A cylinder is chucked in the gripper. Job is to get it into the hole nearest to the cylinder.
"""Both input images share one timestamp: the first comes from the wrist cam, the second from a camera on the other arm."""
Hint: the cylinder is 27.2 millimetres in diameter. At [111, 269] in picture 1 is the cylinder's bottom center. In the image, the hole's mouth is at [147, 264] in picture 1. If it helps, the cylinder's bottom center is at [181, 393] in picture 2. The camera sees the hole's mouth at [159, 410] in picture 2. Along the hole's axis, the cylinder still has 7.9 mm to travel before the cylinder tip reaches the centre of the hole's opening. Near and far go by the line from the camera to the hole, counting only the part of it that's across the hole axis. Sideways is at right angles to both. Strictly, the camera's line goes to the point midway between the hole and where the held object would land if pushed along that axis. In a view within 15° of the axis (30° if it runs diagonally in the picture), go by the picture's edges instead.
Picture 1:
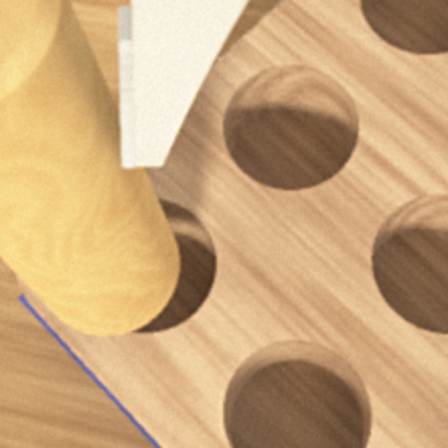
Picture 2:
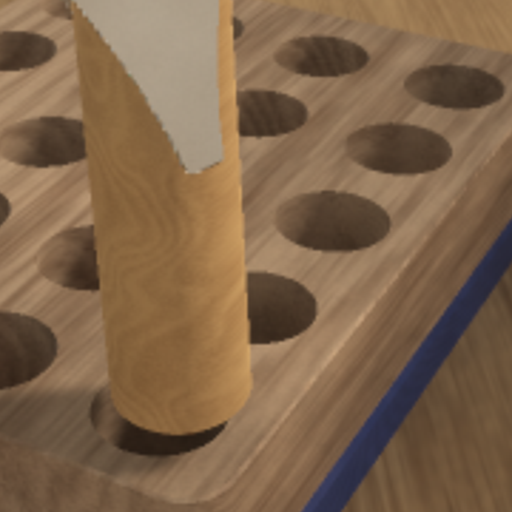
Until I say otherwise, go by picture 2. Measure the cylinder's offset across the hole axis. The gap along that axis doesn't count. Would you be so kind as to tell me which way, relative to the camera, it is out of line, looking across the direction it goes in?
Toward the camera
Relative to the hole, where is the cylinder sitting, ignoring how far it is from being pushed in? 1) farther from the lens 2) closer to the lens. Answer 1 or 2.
2
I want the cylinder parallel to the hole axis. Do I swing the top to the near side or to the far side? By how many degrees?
far side, 3°
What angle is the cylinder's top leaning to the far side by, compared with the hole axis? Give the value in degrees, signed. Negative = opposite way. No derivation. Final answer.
-3
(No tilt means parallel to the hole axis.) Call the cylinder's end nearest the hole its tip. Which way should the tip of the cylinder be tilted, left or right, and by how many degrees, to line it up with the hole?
Left, 3 degrees
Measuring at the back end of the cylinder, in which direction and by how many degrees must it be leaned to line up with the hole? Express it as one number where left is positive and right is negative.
-3°
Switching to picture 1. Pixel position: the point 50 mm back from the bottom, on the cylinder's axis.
[45, 169]
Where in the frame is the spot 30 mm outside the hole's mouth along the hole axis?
[125, 223]
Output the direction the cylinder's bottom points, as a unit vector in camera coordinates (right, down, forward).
[0.17, 0.39, 0.90]
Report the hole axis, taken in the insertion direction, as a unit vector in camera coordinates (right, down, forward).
[0.13, 0.33, 0.93]
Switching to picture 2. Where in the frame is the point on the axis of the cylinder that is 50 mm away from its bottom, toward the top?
[164, 173]
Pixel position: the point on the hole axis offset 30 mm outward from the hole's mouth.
[157, 280]
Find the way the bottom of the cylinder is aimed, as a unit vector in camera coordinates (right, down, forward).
[0.07, 0.90, 0.43]
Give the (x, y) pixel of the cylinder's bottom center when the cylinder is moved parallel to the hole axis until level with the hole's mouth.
[181, 426]
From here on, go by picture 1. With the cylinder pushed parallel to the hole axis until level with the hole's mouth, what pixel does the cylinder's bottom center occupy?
[117, 278]
